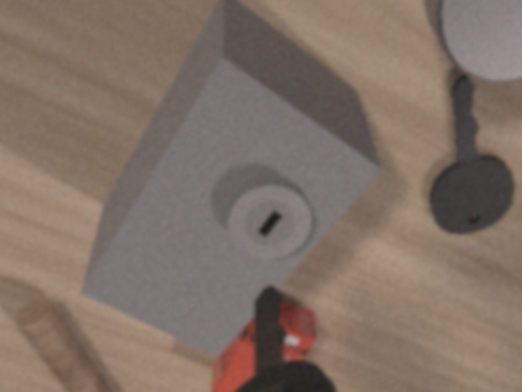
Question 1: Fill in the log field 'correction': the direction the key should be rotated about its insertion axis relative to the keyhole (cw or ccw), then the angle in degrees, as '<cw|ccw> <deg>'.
ccw 20.8
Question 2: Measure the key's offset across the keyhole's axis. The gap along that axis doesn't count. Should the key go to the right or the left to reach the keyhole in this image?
The right
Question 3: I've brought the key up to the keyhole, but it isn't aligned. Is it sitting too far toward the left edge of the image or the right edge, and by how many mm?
The left edge, 1.0 mm
